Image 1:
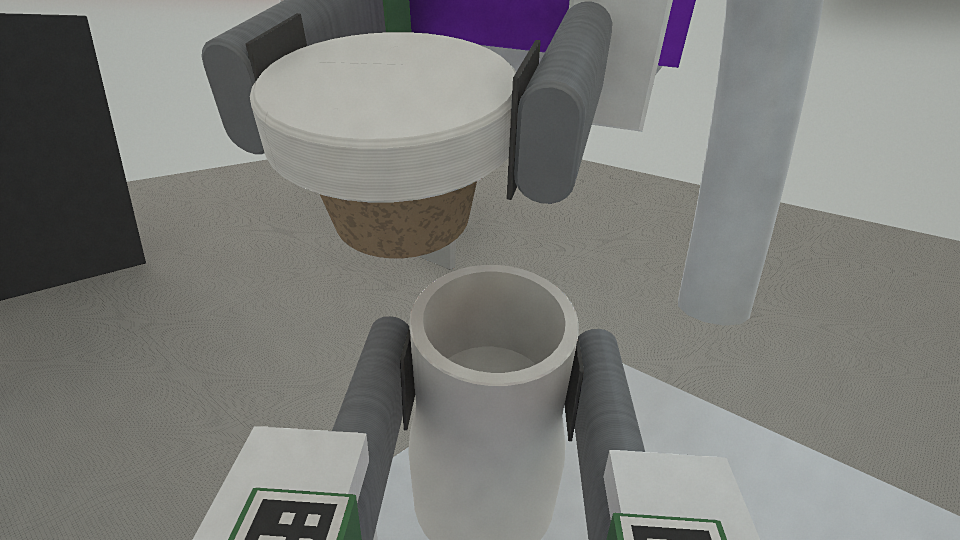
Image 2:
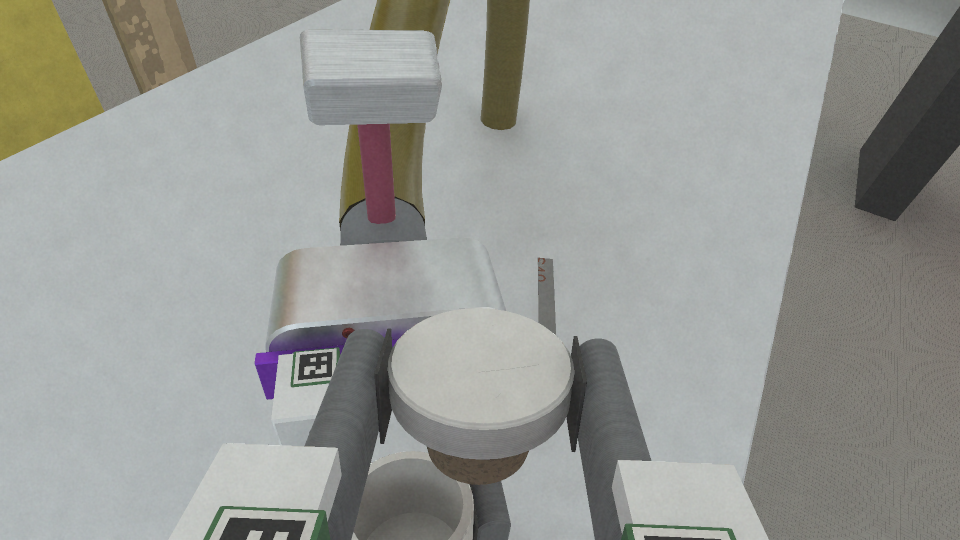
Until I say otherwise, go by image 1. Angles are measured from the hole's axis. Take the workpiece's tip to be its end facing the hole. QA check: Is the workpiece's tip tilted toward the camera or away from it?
The tip is tilted 2° away from the camera.

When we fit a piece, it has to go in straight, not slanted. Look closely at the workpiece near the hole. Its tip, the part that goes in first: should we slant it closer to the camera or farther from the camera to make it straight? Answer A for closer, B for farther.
A

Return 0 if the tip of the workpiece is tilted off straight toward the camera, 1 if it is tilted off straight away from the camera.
1

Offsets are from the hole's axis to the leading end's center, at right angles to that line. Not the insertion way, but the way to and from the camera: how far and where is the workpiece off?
5 mm too far from the camera

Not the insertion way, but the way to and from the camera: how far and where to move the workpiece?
5 mm closer to the camera

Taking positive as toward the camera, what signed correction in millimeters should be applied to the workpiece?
+5 mm

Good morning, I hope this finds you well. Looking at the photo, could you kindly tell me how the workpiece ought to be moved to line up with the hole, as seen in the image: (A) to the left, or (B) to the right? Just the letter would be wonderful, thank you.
B

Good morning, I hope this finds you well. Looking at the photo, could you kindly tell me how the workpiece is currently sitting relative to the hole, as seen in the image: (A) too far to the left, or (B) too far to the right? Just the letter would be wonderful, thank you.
A

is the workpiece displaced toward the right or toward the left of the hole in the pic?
toward the left
